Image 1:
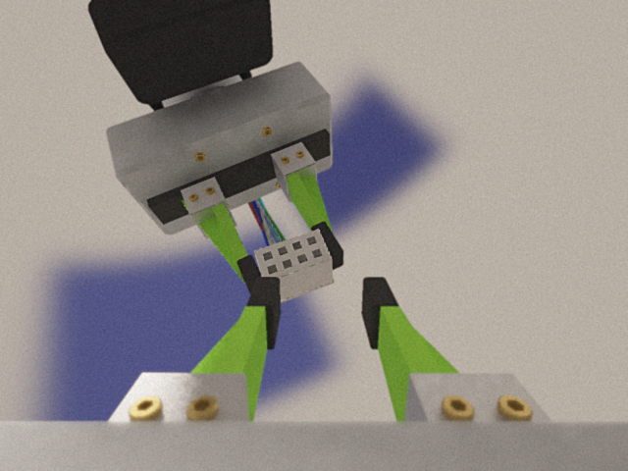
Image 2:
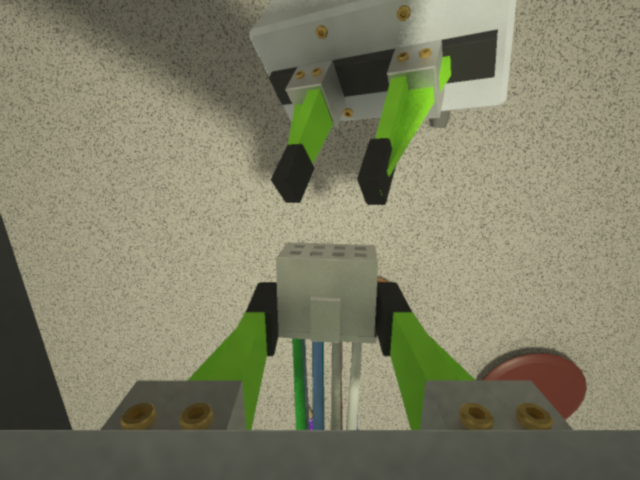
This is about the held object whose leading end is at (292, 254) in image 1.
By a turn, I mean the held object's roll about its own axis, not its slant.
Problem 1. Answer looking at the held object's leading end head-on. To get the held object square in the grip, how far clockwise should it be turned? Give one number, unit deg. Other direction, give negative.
-6
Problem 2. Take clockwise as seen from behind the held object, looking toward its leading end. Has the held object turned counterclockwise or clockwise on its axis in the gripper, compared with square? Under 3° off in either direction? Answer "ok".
counterclockwise
